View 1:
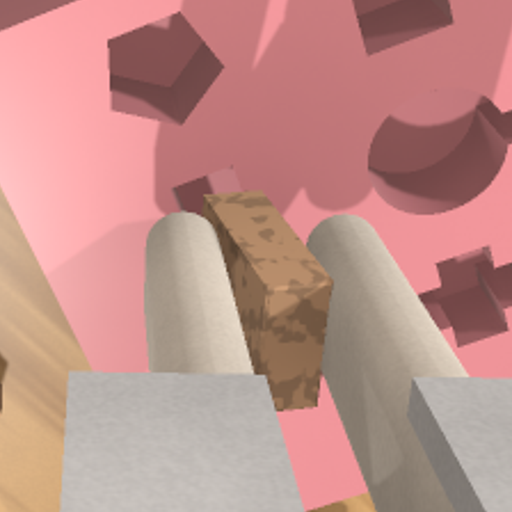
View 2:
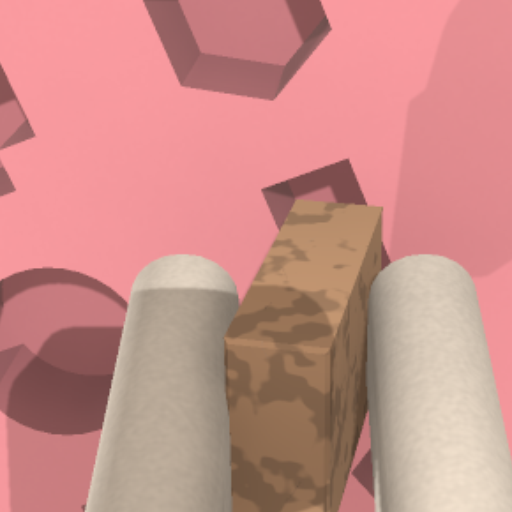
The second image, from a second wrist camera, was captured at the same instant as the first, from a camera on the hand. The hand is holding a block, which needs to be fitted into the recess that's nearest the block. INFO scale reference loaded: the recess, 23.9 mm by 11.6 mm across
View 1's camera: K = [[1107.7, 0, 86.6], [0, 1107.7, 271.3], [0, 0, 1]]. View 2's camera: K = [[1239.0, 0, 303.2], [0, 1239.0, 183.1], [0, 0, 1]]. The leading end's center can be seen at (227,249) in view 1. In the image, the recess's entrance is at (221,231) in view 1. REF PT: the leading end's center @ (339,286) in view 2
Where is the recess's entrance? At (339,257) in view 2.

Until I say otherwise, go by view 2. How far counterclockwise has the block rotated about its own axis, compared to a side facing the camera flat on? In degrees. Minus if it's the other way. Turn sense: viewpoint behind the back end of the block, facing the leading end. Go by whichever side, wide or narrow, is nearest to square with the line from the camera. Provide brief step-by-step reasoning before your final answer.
Across its leading end, its midline runs from (301,282) to (377,290)
Square to the camera, that would run from (302,272) to (375,300)
So it's rolled about 18° counterclockwise
Answer: 18
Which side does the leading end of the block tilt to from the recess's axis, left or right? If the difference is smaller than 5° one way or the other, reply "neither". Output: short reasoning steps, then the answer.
Leading end at (339,286)
30 mm back along its center line: (283,428)
If it were straight, that would be at (326,416)
The difference has a component of 41.2 px left
At about 10.18 px/mm, that's 41.2 / 10.18 = 4.0 mm
Its back end leans asin(4.0 / 30) = 8° that way, so its leading end points right
Answer: Right
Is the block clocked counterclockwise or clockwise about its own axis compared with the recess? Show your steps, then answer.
Across its leading end, its midline runs from (301,282) to (377,290)
Matched to the recess, that would run from (303,295) to (374,276)
So it's rolled about 22° clockwise
Answer: Clockwise
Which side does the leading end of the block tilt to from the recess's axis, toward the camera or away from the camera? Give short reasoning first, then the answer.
If it were straight, the block would be seen about 25° from end-on
It's seen about 30° from end-on
Its back end leans 30 - 25 = 5° away from the camera, so its leading end points toward the camera
Answer: Toward
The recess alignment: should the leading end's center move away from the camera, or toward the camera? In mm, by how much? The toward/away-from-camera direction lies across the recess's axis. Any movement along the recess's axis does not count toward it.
Toward, 0.5 mm
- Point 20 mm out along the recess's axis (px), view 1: (240,292)
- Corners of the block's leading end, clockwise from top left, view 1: (205,195), (257,191), (248,300), (198,305)
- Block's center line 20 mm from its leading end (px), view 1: (265,307)
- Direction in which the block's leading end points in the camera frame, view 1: [-0.19, -0.48, 0.86]
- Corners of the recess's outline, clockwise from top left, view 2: (260,189), (348,158), (416,323), (331,351)
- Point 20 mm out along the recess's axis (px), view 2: (332,330)
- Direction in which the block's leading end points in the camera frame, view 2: [0.21, -0.39, 0.90]
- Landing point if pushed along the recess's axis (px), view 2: (341,261)
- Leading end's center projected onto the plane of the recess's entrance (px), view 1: (220,228)
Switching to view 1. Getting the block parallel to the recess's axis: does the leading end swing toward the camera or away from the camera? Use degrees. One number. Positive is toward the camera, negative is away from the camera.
1
